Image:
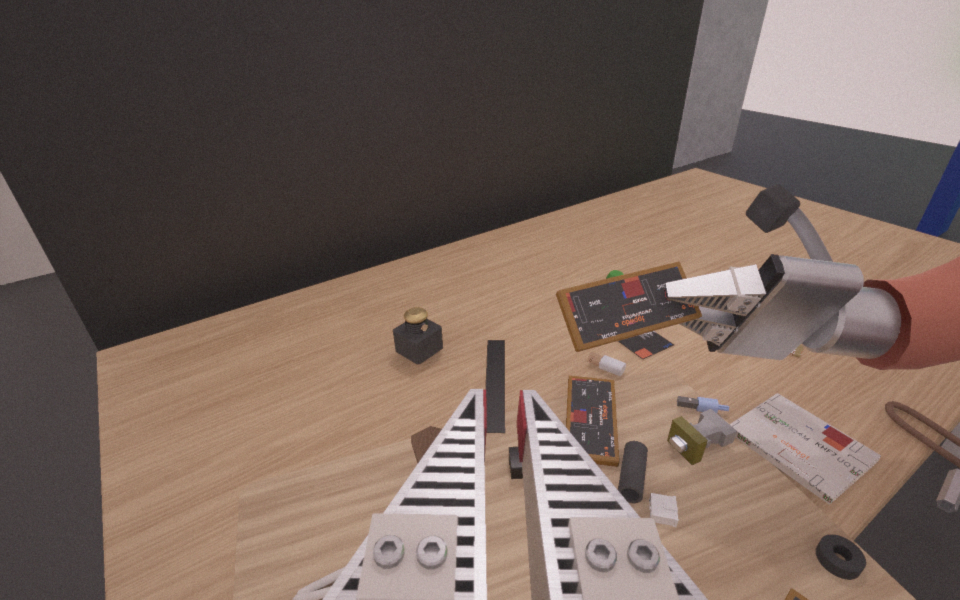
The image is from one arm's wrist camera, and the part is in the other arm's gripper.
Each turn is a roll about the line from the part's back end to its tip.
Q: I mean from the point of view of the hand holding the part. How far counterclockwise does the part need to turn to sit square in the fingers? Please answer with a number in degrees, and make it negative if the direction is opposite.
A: -20
